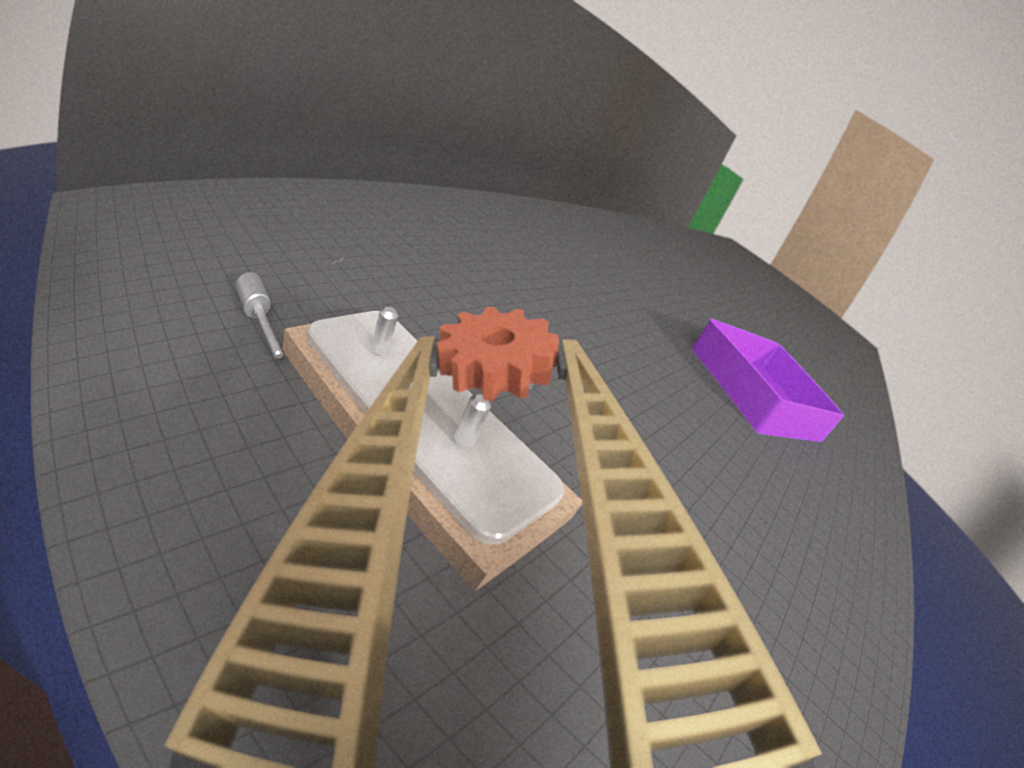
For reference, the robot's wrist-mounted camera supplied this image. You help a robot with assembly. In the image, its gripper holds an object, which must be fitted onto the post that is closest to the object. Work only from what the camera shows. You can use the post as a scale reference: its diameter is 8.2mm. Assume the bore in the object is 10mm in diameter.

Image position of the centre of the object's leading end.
(497, 363)
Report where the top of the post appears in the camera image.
(481, 399)
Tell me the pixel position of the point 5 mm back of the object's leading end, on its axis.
(497, 349)
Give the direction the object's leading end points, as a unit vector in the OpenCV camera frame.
[-0.03, 0.79, 0.61]
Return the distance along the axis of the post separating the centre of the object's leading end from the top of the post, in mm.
25.1 mm
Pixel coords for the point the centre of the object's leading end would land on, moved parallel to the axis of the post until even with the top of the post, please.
(470, 423)
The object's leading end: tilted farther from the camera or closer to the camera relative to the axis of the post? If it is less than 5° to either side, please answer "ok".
Farther
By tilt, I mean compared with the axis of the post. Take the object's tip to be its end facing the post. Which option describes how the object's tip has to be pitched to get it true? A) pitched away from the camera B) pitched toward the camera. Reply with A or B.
B
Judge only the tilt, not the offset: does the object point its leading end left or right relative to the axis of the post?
Right
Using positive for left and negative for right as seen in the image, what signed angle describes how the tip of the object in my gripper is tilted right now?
-19°
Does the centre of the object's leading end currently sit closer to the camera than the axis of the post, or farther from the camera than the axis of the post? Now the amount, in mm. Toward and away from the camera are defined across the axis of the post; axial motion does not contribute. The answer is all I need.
Closer, 15.0 mm
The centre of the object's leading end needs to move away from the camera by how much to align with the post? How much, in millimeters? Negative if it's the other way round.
+15.0
